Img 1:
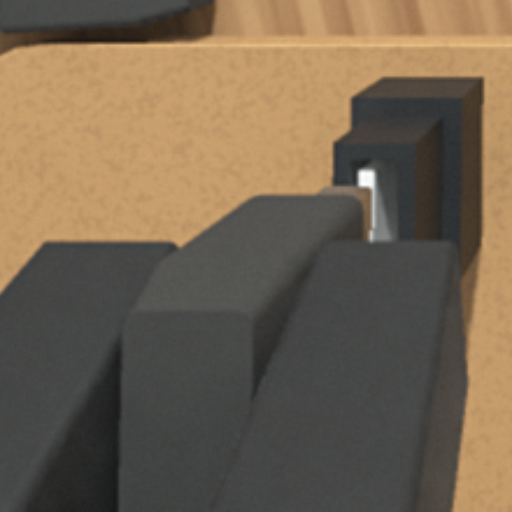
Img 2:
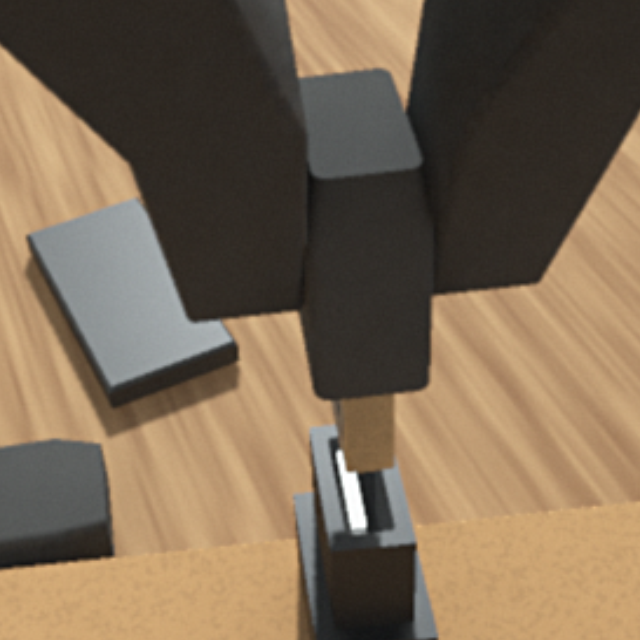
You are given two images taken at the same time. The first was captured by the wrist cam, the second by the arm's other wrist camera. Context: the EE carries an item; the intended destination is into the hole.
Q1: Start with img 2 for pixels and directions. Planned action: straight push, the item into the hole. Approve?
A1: Yes. It's lined up and straight, so guide it straight in.
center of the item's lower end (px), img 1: (347, 253)
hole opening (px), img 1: (373, 223)
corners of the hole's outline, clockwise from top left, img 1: (349, 159), (398, 159), (397, 288), (347, 288)
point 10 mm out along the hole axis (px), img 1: (343, 256)
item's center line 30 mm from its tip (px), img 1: (214, 395)
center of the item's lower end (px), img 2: (359, 423)
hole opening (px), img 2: (360, 482)
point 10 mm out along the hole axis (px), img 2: (358, 413)
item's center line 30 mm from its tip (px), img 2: (354, 166)
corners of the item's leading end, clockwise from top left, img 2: (326, 380), (372, 375), (395, 470), (345, 475)
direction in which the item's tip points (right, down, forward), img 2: [0.11, 0.77, 0.63]
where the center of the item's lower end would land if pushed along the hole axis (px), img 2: (360, 483)
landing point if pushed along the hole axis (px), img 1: (373, 225)
